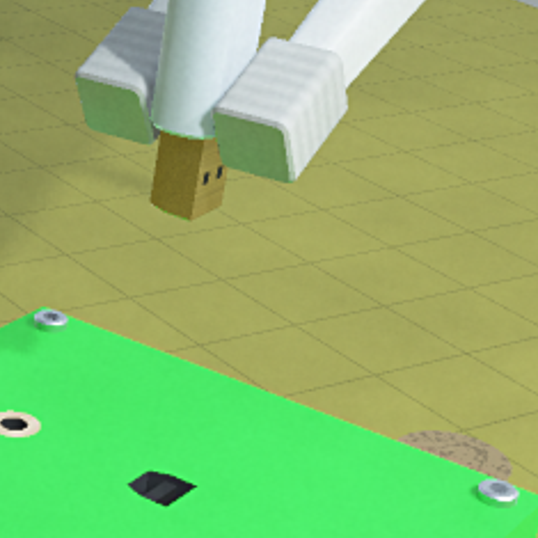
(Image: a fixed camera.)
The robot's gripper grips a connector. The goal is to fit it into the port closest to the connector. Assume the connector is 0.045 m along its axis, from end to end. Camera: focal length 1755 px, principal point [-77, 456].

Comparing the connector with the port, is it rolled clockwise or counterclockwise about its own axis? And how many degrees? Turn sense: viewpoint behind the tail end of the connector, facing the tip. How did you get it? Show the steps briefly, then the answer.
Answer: Across its tip, its midline runs from [160, 198] to [206, 214]
Matched to the port, that would run from [160, 198] to [205, 214]
So it's rolled about 1° counterclockwise
Answer: Counterclockwise, 1°
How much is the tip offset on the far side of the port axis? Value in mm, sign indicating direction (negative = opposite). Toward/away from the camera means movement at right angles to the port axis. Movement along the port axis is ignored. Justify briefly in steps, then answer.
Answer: Tip at [183, 206], port at [159, 486]
Gap along the axis ≈ 41.2 mm
Pushed straight in, it lands at [147, 467]
Its miss has a component of 17.2 px away from the camera
Scale that way ≈ 3.37 px/mm
Offset = 17.2 / 3.37 = 5.1 mm
Answer: 5.1
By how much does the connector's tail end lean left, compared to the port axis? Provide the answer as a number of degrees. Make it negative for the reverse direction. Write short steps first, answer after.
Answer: Tip at [183, 206]
20 mm back along its center line: [206, 64]
If it were straight, that would be at [202, 63]
The difference has a component of 3.9 px right
At about 7.73 px/mm, that's 3.9 / 7.73 = 0.5 mm
Its tail end leans asin(0.5 / 20) = 1° that way, so its tip points left
Answer: -1
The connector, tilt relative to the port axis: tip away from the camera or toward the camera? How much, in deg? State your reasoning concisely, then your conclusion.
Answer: Tip at [183, 206]
20 mm back along its center line: [206, 64]
If it were straight, that would be at [202, 63]
The difference has a component of 0.5 px toward the camera
At about 2.22 px/mm, that's 0.5 / 2.22 = 0.2 mm
Its tail end leans asin(0.2 / 20) = 1° that way, so its tip points away from the camera
Answer: Away, 1°
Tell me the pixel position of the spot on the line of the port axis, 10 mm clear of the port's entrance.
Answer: [168, 426]
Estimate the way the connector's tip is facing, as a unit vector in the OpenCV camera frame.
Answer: [-0.08, 0.86, 0.51]
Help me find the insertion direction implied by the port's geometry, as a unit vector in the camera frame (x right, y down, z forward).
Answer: [-0.06, 0.87, 0.49]
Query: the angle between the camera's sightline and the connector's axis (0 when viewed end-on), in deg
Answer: 68°
